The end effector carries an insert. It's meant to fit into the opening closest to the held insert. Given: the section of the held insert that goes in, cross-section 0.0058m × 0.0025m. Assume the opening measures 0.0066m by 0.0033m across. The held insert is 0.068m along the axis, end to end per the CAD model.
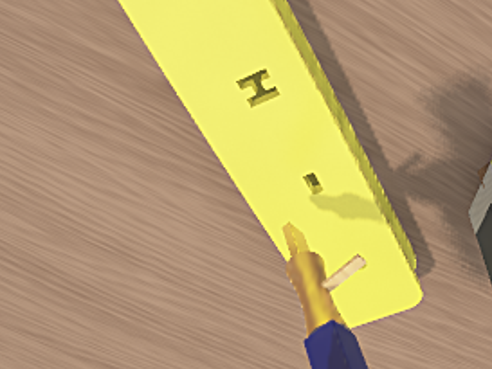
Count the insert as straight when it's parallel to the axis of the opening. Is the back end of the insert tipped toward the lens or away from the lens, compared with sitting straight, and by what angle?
Toward the lens, 3°
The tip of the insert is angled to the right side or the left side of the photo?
It is angled to the left side.
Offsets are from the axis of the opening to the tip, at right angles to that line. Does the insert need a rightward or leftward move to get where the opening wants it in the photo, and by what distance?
Rightward, 5.1 mm
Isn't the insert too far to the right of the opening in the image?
No
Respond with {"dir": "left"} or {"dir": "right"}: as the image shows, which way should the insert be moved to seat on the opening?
{"dir": "right"}
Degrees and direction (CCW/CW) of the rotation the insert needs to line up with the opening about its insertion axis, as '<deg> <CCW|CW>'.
15 CW
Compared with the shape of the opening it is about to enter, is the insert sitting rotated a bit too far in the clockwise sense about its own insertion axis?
No
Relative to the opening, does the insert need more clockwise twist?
Yes.
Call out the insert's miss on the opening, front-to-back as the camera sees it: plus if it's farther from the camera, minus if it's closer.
+3.1 mm
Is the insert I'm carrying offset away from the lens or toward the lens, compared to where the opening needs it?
It's offset away from the lens.
